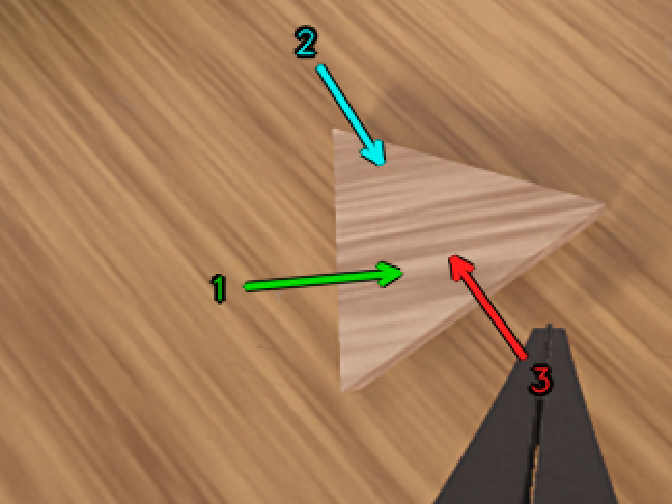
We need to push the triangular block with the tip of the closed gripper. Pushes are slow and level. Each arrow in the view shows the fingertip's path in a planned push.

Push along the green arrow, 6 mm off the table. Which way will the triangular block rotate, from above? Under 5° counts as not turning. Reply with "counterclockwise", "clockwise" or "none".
counterclockwise
